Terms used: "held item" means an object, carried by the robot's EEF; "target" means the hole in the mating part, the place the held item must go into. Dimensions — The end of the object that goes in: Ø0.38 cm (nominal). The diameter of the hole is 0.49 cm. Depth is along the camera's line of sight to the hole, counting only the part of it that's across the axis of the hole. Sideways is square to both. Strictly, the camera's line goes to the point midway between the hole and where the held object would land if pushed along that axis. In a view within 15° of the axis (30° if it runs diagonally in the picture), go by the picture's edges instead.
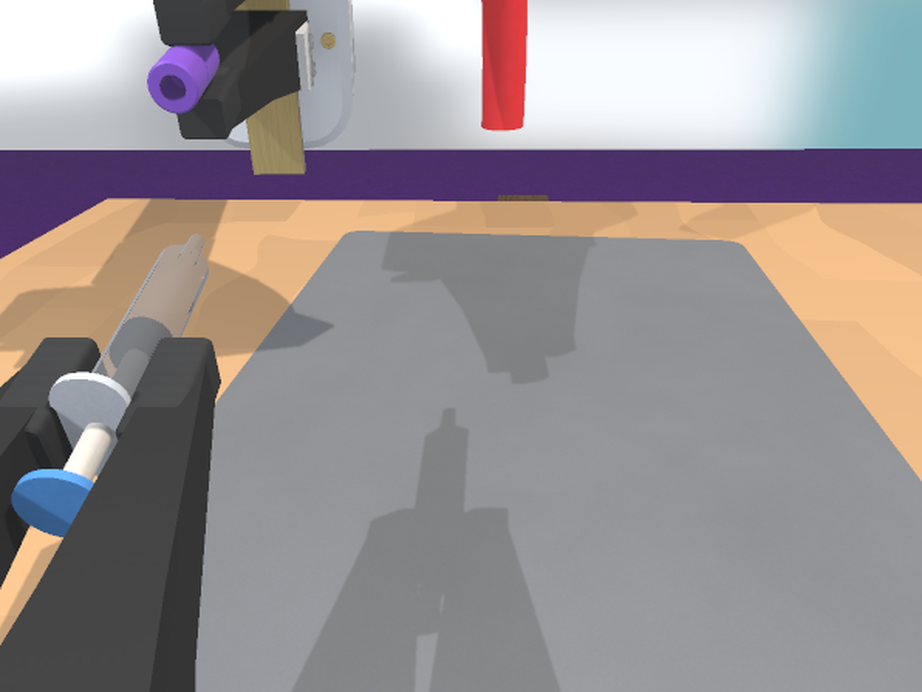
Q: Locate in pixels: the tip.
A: x=197, y=240
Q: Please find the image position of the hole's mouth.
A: x=172, y=88
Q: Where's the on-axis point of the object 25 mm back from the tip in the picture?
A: x=166, y=300
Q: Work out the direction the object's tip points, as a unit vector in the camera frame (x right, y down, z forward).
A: [-0.01, -0.64, 0.77]
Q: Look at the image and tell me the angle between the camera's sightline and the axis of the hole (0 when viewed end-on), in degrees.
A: 21
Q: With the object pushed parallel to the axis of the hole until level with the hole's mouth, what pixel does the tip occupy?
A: x=197, y=239
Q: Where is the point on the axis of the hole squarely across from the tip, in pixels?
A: x=172, y=88
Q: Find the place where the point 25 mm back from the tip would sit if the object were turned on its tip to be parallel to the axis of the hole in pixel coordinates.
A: x=172, y=300
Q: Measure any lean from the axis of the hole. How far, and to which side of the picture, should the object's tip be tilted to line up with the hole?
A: 2° to the left
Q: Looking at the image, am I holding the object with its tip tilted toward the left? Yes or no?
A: No
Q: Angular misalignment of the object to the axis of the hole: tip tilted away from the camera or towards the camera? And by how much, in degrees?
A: 1 degree towards
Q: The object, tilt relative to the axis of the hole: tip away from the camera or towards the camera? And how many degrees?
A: 1 degree towards
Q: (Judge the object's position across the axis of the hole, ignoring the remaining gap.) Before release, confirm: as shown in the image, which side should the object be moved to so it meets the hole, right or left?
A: Left
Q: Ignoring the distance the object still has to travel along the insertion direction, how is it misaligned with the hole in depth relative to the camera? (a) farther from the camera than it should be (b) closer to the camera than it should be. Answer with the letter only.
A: a
